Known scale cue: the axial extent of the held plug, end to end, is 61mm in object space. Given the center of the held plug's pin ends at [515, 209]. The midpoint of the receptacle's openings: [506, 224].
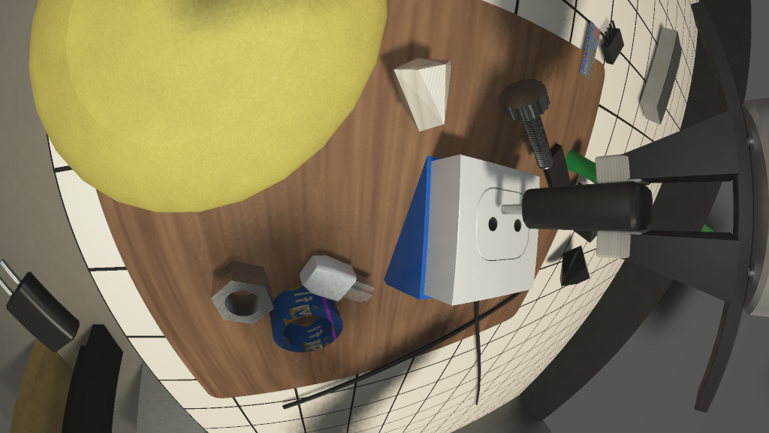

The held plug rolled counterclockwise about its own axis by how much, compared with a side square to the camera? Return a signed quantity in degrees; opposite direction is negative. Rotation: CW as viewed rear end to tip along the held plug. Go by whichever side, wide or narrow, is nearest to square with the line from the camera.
0
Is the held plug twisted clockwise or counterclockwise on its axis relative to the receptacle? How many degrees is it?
Counterclockwise, 5°
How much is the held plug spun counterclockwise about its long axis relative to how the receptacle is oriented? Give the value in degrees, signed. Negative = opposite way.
5
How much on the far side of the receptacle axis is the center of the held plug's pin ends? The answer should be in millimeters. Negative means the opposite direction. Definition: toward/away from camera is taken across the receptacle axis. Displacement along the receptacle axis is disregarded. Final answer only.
3
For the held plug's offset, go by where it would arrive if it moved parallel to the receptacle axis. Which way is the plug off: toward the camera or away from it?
Away from the camera, 3 mm.
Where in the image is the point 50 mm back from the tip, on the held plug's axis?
[619, 206]
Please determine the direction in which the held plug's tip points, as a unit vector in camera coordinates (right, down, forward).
[-0.46, 0.00, 0.89]
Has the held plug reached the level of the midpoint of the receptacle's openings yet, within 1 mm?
No
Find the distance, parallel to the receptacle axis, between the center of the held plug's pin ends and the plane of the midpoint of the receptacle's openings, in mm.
3 mm
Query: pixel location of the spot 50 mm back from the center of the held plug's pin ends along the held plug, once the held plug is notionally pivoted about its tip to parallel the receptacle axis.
[619, 209]
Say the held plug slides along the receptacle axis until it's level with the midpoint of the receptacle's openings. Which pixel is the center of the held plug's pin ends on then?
[510, 209]
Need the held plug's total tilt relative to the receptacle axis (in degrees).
1°
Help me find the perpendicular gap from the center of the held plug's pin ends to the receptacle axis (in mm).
8 mm
